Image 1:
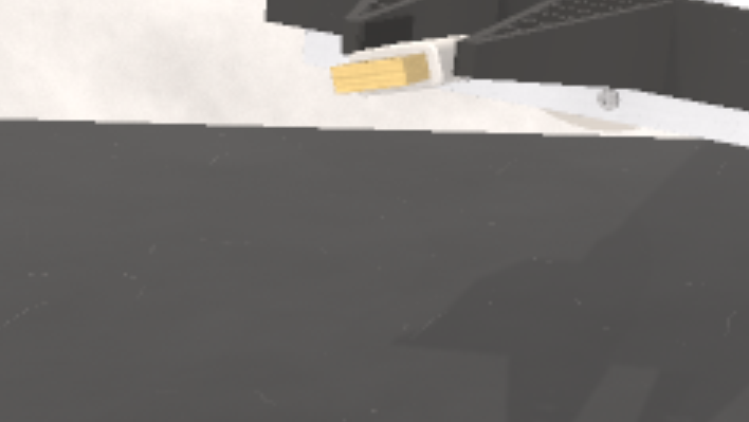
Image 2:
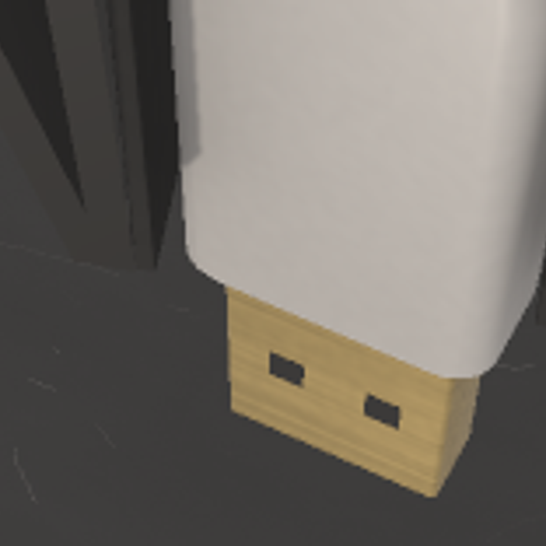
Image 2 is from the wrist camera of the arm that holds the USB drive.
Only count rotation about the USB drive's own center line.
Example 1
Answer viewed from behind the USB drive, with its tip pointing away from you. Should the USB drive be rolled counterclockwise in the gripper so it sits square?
Yes
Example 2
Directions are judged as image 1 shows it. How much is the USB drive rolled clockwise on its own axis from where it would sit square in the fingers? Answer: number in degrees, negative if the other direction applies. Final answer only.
-17
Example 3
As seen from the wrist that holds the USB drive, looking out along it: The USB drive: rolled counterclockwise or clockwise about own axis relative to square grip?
Clockwise
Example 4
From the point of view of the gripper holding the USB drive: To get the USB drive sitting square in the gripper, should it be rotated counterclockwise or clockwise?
Counterclockwise
